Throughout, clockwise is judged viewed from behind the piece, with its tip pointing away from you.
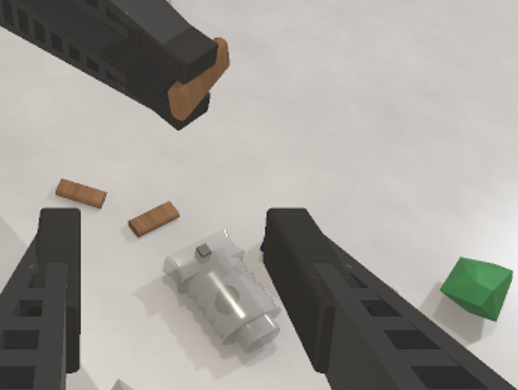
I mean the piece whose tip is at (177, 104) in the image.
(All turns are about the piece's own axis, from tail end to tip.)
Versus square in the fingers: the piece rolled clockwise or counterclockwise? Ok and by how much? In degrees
16° clockwise
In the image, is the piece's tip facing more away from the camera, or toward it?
toward
